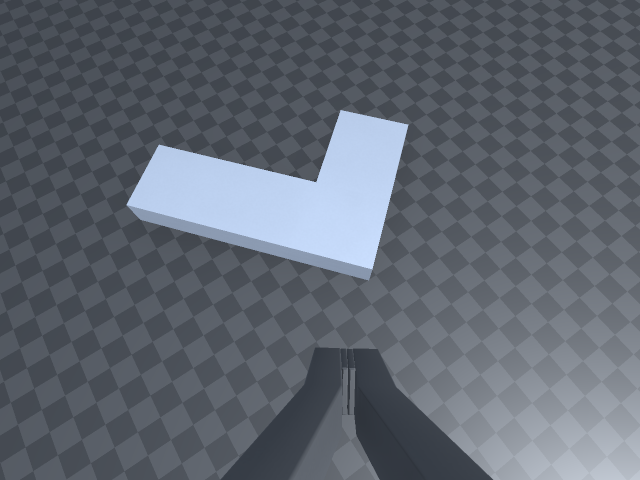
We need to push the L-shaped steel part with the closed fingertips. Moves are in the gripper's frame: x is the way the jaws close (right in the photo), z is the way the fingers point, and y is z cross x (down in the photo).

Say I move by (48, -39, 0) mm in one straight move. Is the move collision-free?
Yes

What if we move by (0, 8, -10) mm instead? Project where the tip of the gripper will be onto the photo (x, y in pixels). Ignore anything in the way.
(346, 407)
